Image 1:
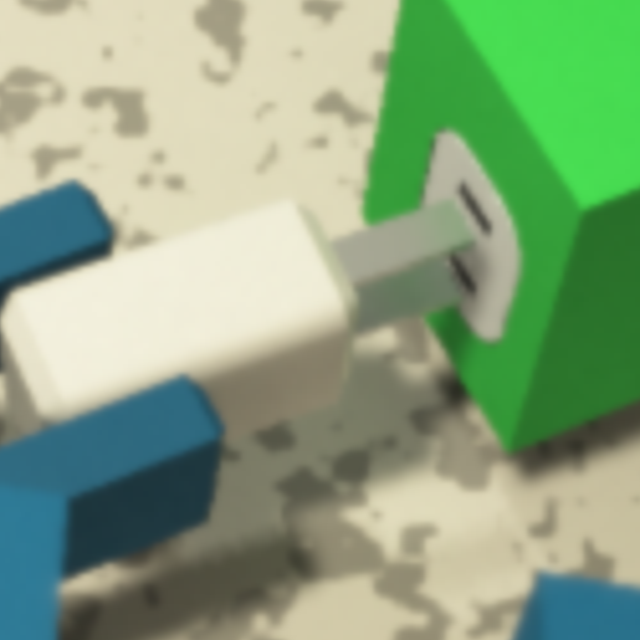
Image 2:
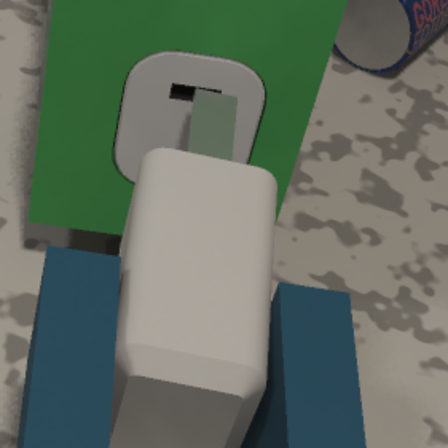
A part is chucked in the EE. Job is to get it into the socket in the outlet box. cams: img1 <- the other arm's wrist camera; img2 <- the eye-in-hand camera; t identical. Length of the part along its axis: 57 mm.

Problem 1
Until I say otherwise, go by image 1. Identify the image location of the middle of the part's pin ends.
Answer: (459, 250)

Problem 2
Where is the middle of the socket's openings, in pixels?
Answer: (467, 239)

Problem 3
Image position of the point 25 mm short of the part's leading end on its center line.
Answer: (270, 316)

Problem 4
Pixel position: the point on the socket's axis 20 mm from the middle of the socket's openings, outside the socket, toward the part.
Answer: (323, 296)

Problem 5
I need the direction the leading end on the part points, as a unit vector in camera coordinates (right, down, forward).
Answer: [0.93, -0.35, 0.15]

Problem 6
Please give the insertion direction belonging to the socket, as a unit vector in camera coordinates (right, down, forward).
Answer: [0.90, -0.39, 0.21]

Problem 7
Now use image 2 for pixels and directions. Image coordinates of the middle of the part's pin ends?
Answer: (206, 128)

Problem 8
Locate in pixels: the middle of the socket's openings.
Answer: (187, 128)

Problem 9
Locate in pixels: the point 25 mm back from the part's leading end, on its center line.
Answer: (193, 244)

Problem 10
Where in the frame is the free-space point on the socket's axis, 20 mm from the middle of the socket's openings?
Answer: (186, 214)

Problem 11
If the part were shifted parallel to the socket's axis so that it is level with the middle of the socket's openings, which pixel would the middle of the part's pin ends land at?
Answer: (206, 116)

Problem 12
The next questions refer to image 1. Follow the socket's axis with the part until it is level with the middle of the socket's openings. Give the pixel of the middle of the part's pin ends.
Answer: (479, 242)

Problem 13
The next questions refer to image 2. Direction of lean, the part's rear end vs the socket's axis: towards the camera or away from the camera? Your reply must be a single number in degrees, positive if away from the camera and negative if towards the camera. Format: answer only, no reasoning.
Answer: 2

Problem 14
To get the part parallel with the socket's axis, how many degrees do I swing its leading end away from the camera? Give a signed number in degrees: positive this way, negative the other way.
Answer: 2

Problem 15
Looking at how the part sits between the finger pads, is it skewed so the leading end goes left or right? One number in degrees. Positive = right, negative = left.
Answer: 4

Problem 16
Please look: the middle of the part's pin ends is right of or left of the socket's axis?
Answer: right

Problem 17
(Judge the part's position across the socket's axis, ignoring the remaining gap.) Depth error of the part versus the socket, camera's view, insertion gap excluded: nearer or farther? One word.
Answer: nearer
